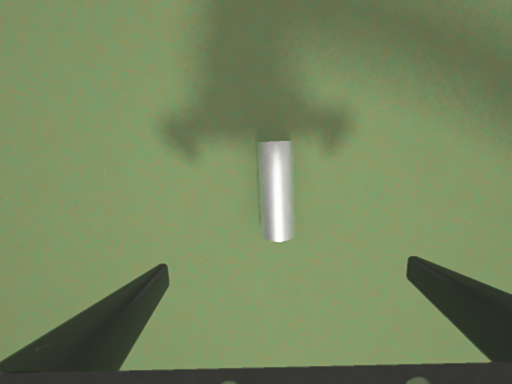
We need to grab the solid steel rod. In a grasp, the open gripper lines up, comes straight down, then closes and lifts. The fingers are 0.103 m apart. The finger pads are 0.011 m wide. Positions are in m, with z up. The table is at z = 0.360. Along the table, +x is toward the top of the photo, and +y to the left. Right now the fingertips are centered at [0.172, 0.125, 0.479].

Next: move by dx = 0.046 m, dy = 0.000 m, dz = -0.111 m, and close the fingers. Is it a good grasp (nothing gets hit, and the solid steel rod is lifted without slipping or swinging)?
Yes
